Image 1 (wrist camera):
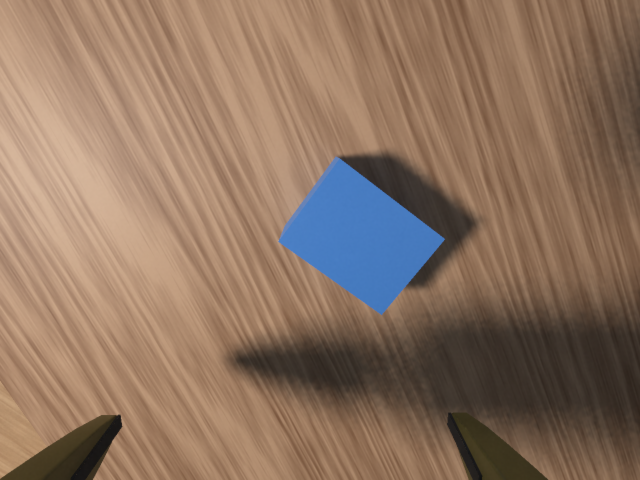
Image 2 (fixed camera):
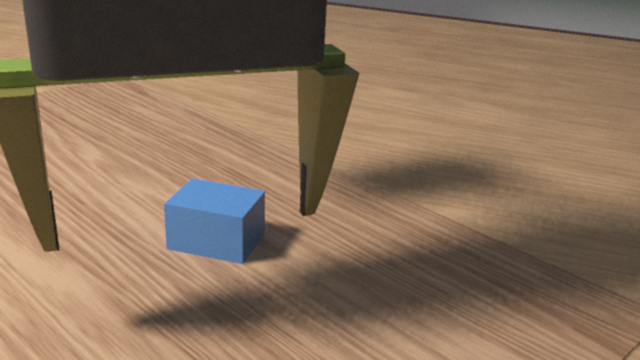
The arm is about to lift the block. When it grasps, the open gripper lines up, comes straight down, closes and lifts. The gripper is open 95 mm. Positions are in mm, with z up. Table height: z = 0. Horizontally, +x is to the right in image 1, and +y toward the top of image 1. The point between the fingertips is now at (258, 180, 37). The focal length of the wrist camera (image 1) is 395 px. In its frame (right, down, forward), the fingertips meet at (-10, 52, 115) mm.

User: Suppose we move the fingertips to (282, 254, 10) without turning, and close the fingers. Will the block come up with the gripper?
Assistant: No

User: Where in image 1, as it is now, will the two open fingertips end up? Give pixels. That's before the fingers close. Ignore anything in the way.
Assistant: (213, 158) and (513, 157)

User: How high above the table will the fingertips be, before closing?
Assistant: 10 mm
